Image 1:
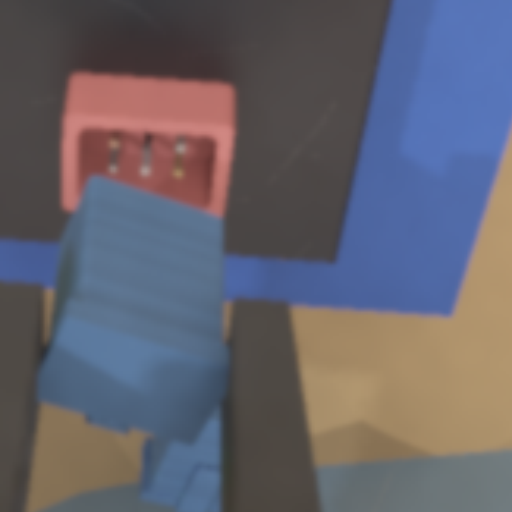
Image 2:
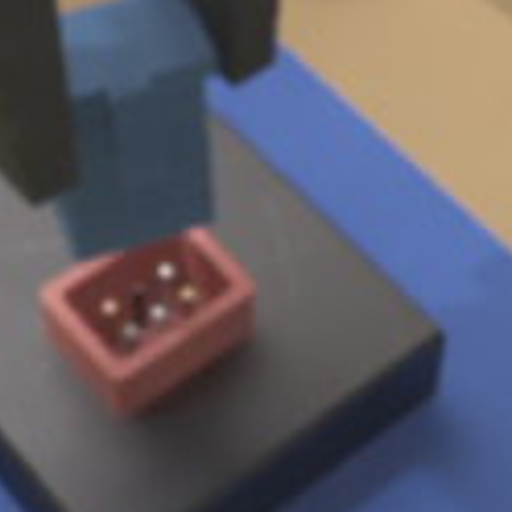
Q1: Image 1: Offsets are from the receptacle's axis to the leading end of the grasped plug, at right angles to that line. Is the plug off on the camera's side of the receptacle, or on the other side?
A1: the camera's side

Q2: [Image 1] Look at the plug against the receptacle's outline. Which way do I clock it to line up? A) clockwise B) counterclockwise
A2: B

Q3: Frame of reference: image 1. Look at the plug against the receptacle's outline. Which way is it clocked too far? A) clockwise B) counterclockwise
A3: A

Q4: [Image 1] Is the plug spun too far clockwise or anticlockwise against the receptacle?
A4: clockwise

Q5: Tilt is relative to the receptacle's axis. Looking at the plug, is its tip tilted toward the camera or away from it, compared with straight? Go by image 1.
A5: away

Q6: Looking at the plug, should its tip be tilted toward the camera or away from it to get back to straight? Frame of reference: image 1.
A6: toward

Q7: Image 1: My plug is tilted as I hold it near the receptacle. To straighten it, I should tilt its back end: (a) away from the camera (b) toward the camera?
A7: a

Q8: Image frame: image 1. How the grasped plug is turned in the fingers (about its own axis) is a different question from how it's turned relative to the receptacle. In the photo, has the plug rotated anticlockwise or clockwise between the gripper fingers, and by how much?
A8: It has rotated 18° clockwise between the fingers.
